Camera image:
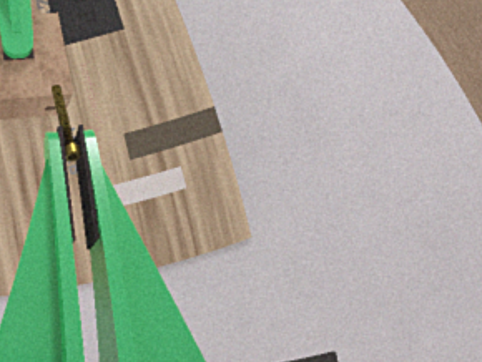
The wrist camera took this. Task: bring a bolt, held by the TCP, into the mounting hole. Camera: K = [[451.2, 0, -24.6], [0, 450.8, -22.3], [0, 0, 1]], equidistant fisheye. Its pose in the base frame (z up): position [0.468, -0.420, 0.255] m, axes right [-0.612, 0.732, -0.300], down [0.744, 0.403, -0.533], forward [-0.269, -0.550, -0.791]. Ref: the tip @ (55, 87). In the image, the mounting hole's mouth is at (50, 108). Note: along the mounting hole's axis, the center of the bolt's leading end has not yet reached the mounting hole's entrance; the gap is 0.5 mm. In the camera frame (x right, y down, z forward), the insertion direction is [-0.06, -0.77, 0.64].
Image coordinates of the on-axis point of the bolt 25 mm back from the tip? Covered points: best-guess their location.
(71, 153)
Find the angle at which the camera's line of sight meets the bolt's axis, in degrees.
46.1°
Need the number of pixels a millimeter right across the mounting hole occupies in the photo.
3.0
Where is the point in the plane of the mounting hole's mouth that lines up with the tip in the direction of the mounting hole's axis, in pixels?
(55, 86)
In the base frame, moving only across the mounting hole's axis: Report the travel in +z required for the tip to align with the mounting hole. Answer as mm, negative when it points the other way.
-16
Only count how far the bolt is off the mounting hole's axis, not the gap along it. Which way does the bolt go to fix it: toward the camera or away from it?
Away from the camera, 17 mm.
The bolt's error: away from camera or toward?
Toward the camera.
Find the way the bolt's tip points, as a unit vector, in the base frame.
[-0.59, -0.71, -0.40]
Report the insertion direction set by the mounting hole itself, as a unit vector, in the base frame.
[-0.71, -0.70, -0.08]
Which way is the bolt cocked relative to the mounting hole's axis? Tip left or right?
Left
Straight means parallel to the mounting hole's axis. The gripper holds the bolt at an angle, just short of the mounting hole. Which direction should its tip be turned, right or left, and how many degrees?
Right, 3.0 degrees
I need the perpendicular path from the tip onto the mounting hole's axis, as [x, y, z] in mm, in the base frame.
[4.1, -2.3, -16.4]
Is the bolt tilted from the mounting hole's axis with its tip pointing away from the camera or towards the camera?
Away
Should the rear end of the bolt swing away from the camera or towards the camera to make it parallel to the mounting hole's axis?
Away
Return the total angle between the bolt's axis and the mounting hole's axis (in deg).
19.6°
